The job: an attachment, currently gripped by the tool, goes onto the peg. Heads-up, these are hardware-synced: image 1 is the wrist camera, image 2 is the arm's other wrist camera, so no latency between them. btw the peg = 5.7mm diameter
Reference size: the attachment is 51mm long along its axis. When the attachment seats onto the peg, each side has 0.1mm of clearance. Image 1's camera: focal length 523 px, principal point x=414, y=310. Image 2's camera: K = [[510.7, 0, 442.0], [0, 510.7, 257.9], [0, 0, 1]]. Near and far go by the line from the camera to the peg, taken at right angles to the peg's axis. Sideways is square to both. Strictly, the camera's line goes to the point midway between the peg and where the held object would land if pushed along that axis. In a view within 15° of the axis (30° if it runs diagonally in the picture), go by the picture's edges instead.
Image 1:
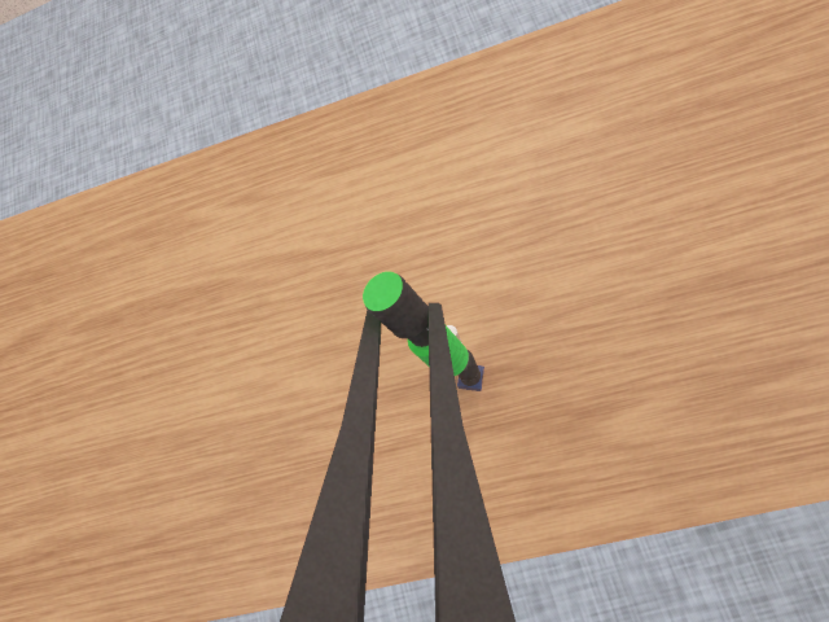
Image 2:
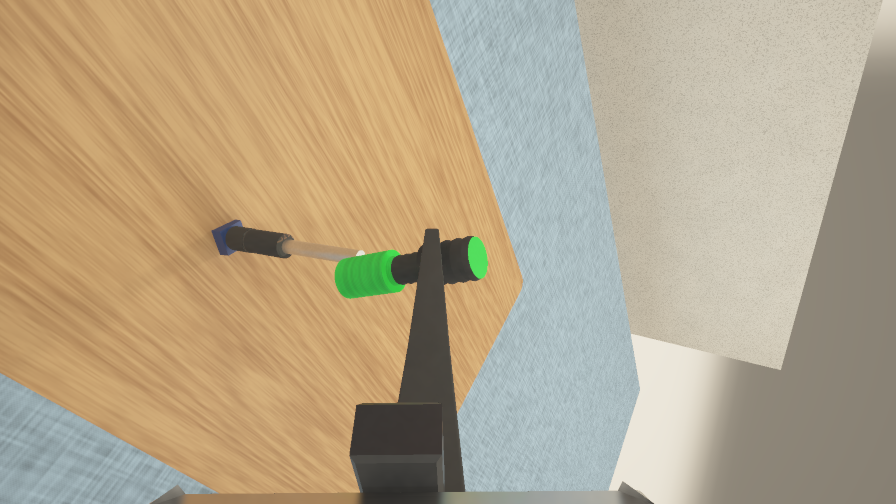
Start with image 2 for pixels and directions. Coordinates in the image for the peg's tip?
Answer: x=360, y=258
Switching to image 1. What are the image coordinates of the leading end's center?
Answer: x=450, y=359
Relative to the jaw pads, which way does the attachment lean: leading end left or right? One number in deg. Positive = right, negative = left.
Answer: +25
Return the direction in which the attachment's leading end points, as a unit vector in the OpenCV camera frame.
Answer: [0.43, 0.45, 0.78]
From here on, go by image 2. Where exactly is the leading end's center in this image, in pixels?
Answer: x=348, y=278
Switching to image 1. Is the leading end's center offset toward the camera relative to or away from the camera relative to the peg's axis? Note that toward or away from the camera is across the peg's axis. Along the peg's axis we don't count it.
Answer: toward
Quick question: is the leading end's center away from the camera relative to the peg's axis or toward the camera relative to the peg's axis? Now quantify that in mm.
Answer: toward, 10 mm
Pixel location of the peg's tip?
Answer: x=449, y=332
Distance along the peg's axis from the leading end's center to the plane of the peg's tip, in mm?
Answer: 2 mm
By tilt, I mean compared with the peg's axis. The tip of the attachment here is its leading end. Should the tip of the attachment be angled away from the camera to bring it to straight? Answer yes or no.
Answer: yes
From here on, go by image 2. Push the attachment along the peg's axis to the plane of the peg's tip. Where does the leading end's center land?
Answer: x=343, y=277
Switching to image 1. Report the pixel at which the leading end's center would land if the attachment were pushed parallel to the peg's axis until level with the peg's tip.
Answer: x=450, y=360
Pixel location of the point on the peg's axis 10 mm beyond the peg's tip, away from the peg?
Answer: x=444, y=323
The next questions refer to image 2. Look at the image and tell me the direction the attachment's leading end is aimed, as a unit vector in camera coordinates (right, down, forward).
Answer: [-0.85, 0.14, 0.50]
